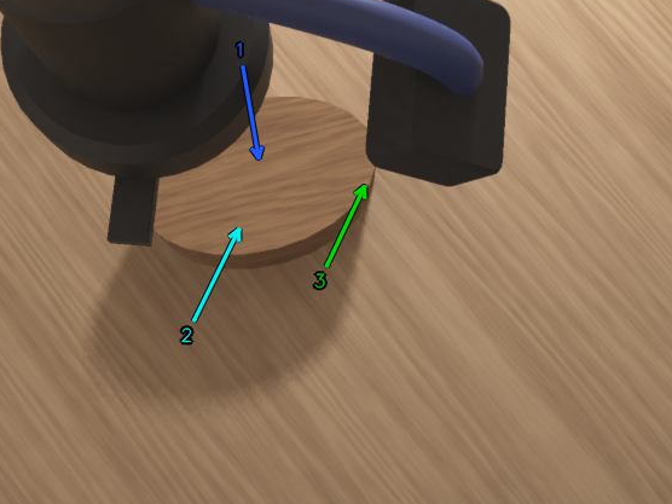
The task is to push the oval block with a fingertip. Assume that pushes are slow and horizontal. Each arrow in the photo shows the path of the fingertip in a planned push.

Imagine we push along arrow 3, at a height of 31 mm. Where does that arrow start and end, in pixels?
From (326, 265) to (364, 186)

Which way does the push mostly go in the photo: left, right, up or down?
up

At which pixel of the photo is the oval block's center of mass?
(261, 185)

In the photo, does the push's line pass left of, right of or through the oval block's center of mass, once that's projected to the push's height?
Right of it

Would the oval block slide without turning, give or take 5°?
No.
